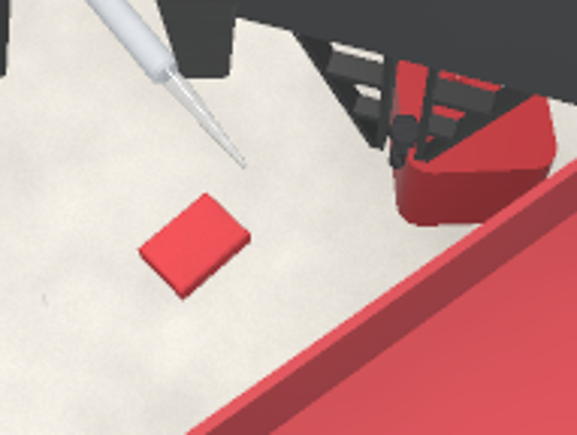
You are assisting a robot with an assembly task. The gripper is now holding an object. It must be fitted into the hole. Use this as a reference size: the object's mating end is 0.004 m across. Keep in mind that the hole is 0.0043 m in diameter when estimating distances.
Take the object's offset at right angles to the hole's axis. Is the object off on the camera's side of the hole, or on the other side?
the camera's side
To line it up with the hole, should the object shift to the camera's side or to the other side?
the other side
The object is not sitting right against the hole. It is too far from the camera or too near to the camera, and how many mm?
Too near to the camera, by 26 mm.
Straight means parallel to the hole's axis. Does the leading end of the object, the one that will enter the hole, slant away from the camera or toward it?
away
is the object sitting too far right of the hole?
no
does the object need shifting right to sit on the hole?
yes
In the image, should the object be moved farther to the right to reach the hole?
Yes
